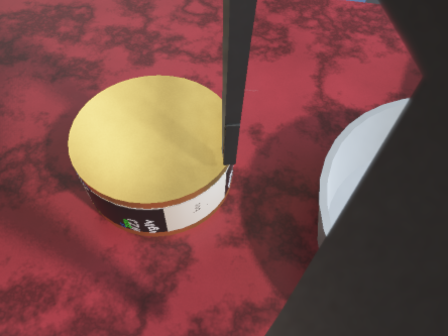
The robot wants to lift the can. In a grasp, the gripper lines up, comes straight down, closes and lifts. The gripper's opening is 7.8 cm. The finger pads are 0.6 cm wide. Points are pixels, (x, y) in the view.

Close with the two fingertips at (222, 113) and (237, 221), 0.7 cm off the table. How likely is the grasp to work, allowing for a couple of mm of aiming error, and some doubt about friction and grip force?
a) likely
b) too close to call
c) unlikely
c
